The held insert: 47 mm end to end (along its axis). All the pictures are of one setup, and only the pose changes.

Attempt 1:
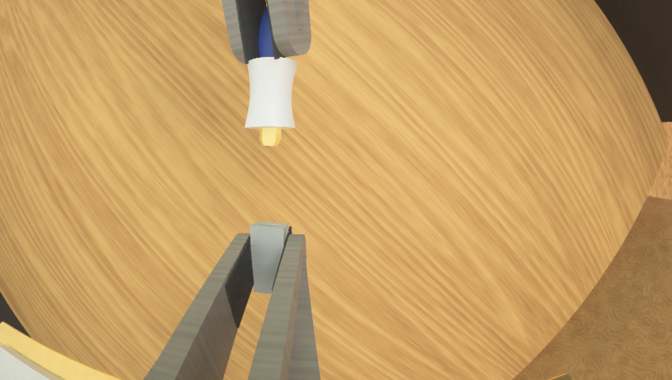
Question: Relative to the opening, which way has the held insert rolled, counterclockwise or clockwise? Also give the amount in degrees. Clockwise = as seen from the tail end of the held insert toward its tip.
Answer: 0°
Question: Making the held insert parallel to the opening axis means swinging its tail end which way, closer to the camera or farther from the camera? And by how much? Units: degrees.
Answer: 0°
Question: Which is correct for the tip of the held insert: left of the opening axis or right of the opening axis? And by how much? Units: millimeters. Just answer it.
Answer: right, 0.2 mm

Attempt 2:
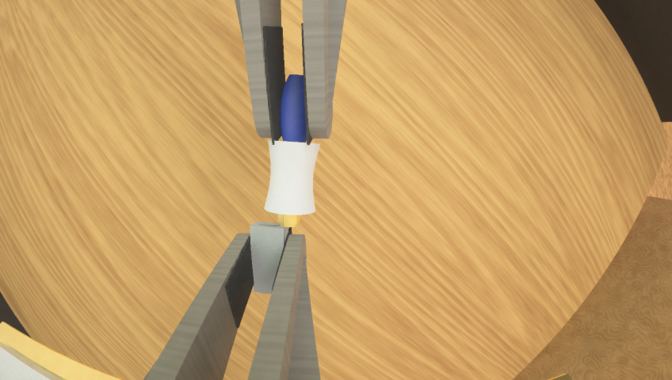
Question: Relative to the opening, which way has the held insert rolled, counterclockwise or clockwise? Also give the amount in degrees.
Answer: counterclockwise, 27°
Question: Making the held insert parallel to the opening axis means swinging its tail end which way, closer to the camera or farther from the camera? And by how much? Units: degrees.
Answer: farther, 1°
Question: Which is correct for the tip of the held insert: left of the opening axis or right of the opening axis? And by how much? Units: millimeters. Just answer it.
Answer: right, 6.4 mm

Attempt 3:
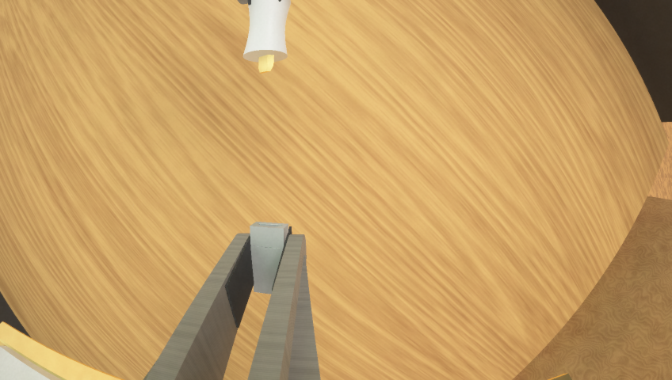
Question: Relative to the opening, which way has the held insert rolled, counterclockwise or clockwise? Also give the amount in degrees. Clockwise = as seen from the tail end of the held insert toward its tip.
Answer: clockwise, 28°
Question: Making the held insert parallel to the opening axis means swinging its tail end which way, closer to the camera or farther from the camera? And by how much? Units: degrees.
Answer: 0°
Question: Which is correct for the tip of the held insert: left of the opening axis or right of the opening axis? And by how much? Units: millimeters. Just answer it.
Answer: left, 2.3 mm

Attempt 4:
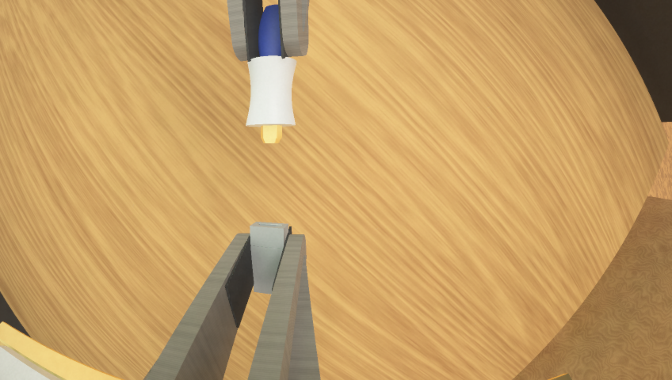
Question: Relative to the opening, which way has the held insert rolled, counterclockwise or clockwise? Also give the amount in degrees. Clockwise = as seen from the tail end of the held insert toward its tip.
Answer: 0°
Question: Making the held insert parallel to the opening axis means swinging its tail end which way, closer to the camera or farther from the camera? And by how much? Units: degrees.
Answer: 0°
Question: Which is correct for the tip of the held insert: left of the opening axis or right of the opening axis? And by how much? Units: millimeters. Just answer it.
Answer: right, 0.5 mm

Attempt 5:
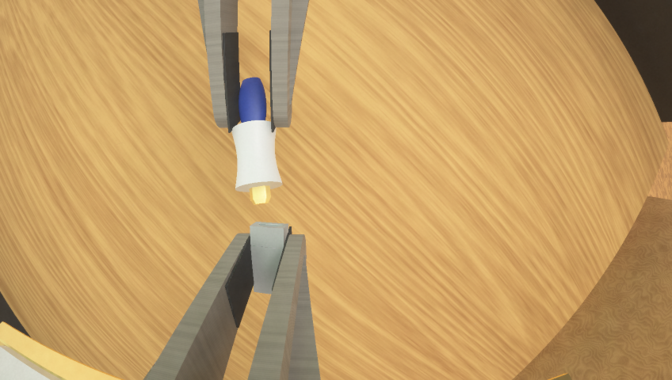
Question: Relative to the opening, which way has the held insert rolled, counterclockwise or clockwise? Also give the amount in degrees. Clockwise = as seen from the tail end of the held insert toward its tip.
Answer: counterclockwise, 9°
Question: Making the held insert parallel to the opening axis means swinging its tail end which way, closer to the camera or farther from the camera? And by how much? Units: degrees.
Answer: closer, 20°
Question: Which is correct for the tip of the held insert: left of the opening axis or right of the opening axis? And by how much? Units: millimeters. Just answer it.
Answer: left, 2.7 mm

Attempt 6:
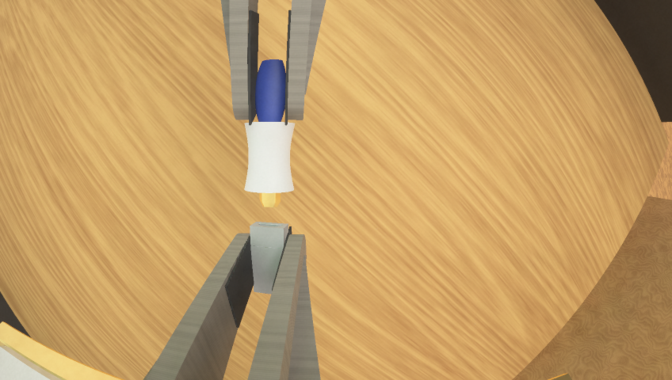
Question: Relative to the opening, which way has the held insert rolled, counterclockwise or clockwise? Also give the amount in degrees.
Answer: 0°
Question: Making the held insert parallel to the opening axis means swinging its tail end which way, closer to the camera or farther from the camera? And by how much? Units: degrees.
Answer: 0°
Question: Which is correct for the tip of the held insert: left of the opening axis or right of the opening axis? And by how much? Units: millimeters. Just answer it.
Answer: right, 0.2 mm

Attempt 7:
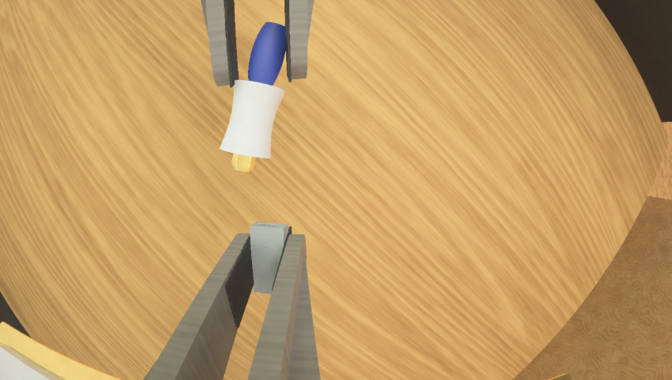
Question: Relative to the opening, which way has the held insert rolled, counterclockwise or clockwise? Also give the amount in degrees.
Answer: counterclockwise, 28°
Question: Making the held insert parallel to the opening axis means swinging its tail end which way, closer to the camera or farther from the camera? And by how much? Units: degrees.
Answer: farther, 4°
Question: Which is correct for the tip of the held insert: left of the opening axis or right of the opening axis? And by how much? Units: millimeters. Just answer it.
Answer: left, 8.5 mm

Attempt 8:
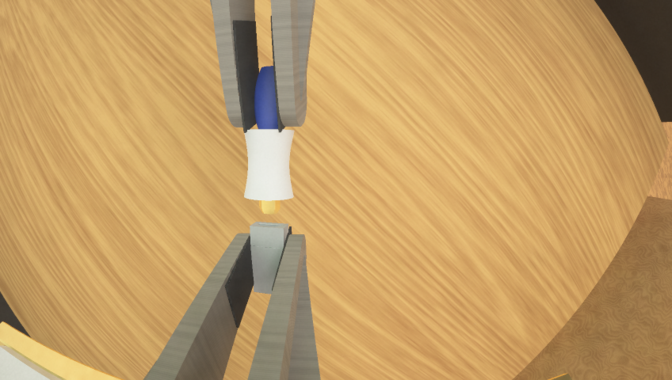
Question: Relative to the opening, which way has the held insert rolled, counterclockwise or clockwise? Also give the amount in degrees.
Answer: 0°
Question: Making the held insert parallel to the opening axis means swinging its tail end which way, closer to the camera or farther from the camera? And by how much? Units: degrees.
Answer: 0°
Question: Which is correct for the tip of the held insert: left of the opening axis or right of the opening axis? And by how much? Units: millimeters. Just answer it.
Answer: 0.0 mm
